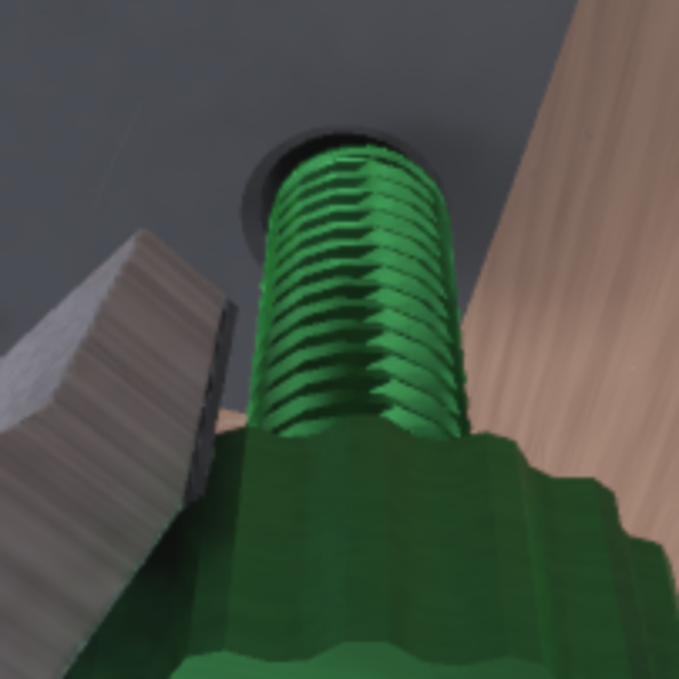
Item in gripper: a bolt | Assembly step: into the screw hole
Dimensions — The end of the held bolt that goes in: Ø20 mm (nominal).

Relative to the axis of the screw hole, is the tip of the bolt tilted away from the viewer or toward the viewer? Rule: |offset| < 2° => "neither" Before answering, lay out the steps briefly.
If it were straight, the bolt would be seen about 31° from end-on
It's seen about 32° from end-on
Its tail end leans 32 - 31 = 1° away from the viewer, so its tip points toward the viewer
=> neither

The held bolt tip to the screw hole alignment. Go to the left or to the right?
Left

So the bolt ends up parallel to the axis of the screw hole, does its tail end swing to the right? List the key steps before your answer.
Tip at (359, 219)
50 mm back along its center line: (356, 557)
If it were straight, that would be at (338, 546)
The difference has a component of 19.1 px to the right
At about 12.73 px/mm, that's 19.1 / 12.73 = 1.5 mm
Its tail end leans asin(1.5 / 50) = 2° that way, so its tip points to the left
=> No

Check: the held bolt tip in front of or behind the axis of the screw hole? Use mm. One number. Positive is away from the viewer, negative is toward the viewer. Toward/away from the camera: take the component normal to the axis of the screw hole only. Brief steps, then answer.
Tip at (359, 219), screw hole at (345, 219)
Gap along the axis ≈ 8.6 mm
Pushed straight in, it lands at (362, 181)
Its miss has a component of 38.8 px toward the viewer
Scale that way ≈ 7.41 px/mm
Offset = 38.8 / 7.41 = 5.2 mm
=> -5.2

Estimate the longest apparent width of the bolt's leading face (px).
164 px

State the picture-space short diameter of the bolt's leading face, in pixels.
138 px

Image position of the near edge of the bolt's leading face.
(365, 147)

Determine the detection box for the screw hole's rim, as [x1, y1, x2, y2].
[257, 141, 433, 292]

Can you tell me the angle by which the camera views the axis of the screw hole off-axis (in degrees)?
31°

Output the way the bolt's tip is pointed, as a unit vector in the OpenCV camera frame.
[0.00, -0.58, 0.81]

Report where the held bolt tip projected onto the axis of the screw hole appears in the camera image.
(342, 258)
